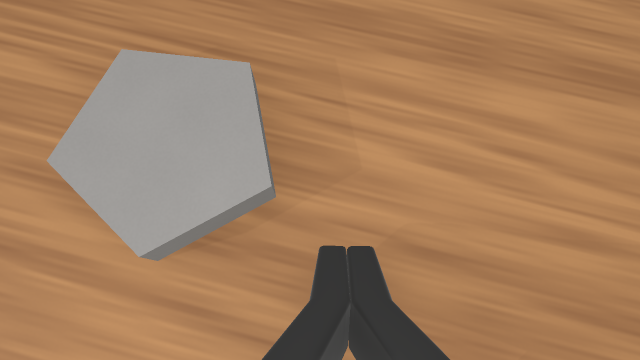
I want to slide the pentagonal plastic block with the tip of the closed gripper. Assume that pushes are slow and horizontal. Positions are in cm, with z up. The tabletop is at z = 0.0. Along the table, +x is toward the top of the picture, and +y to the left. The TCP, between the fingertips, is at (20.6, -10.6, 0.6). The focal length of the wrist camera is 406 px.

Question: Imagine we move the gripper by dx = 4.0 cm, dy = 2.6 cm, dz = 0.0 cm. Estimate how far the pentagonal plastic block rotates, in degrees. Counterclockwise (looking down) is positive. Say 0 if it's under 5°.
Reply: 28
